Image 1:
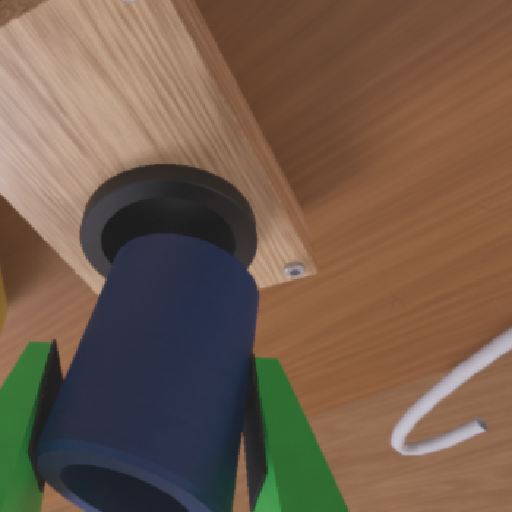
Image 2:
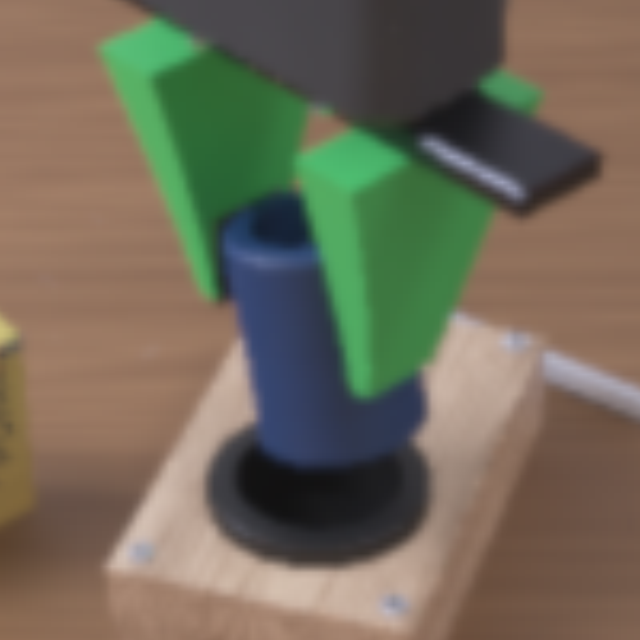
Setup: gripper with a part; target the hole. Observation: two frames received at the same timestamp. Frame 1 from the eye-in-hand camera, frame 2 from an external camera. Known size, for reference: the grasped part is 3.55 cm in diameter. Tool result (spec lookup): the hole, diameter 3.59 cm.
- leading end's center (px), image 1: [183, 285]
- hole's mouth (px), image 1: [167, 246]
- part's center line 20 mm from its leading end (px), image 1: [162, 361]
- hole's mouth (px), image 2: [318, 475]
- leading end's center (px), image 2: [343, 421]
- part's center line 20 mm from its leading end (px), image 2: [329, 335]
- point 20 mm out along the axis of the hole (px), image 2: [318, 399]
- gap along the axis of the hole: 15.0 mm
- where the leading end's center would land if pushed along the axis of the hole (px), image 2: [343, 477]
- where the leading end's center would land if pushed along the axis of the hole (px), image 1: [183, 238]
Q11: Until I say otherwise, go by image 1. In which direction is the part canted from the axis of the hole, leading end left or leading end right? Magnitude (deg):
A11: 12° right
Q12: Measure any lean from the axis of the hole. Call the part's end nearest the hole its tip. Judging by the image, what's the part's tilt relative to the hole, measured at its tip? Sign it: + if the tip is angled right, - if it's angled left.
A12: 12°
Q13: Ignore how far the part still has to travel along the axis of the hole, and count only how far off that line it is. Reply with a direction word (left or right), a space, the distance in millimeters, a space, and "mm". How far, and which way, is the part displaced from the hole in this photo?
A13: right 4.3 mm
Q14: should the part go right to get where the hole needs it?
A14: no
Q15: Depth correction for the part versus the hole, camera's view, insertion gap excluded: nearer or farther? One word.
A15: farther
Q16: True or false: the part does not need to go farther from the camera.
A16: False
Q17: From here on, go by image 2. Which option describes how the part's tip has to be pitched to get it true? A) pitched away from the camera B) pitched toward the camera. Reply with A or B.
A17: A
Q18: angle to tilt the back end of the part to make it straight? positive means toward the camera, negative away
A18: +9°
